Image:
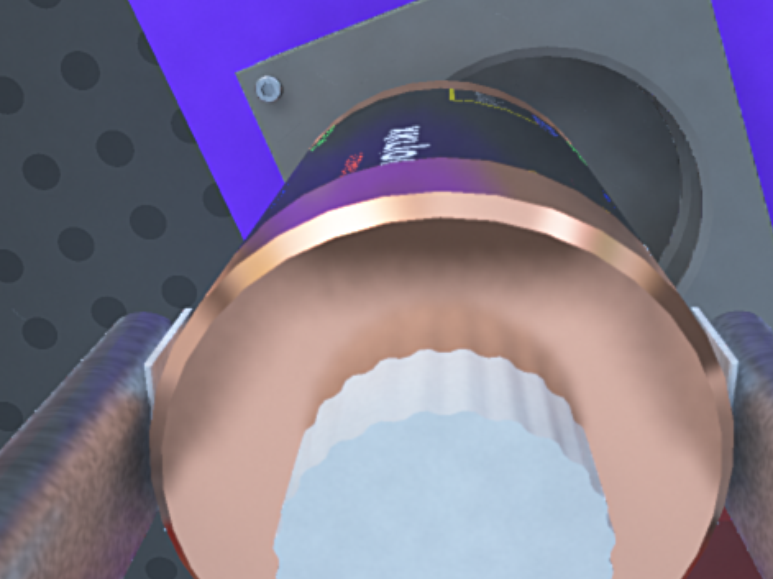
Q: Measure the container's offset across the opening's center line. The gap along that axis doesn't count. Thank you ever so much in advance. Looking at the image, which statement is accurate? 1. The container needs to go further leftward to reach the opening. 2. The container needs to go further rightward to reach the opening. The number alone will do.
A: 2
